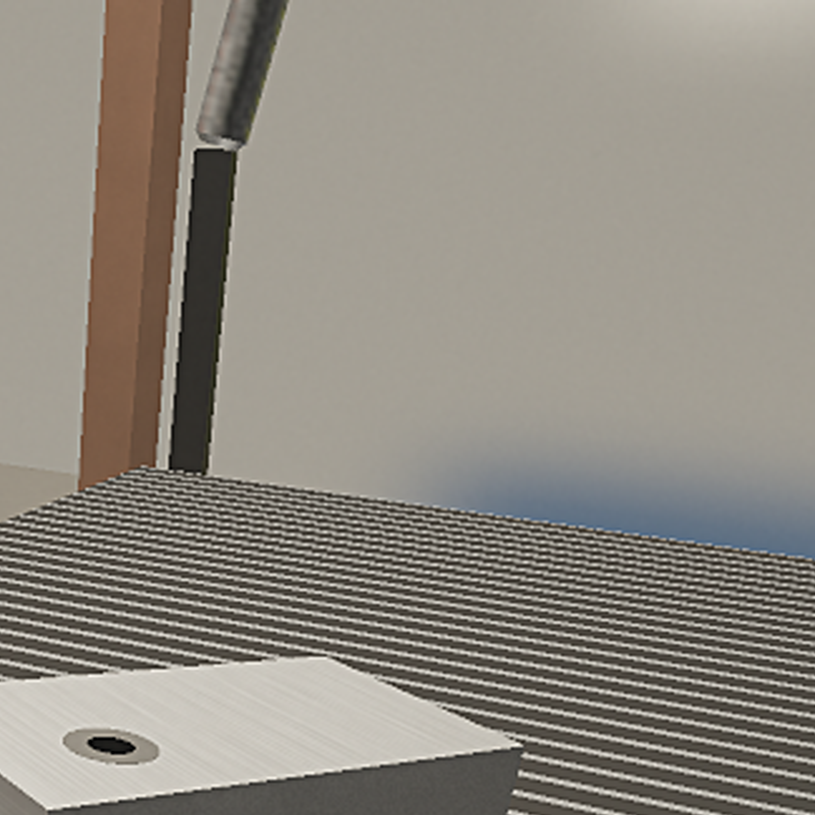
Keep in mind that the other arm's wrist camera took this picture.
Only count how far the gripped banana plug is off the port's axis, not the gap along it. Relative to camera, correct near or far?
Far
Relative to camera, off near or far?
Near
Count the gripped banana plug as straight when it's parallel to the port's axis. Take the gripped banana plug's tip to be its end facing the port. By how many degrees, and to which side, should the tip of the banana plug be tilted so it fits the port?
8.2° to the right
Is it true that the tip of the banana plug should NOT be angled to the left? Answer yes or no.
yes
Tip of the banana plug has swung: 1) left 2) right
1
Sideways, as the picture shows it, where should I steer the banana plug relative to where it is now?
Further left
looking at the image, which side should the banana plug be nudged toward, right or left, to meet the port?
left
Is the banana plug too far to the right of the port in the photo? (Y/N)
Y
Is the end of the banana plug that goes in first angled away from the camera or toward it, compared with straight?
away
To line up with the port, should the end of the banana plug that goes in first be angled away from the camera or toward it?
toward
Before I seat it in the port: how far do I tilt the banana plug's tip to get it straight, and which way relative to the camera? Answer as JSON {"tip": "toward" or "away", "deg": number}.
{"tip": "toward", "deg": 5.6}
